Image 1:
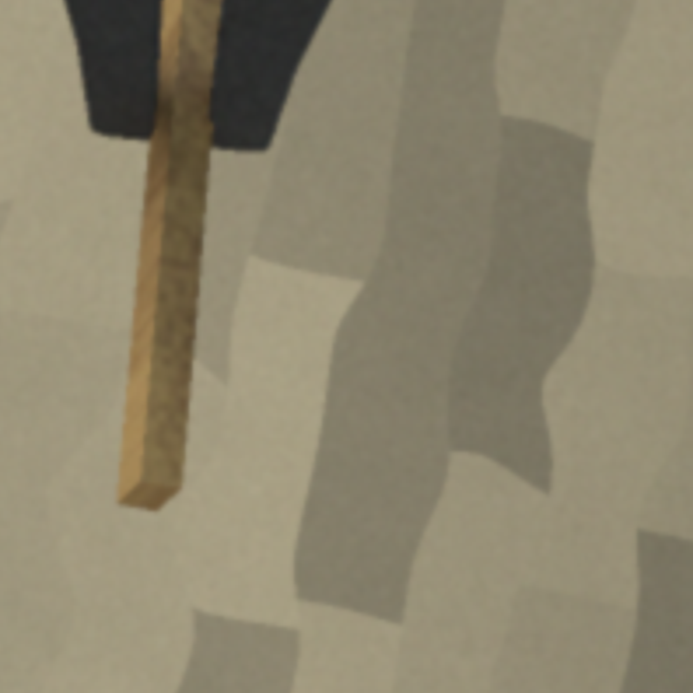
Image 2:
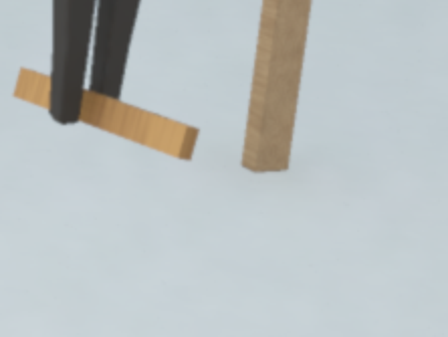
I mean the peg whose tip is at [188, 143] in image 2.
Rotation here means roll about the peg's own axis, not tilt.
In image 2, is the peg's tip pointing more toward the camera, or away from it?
Toward
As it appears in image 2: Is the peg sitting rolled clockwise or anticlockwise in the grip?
Clockwise
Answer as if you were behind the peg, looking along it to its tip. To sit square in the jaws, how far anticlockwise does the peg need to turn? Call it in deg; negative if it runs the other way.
-16
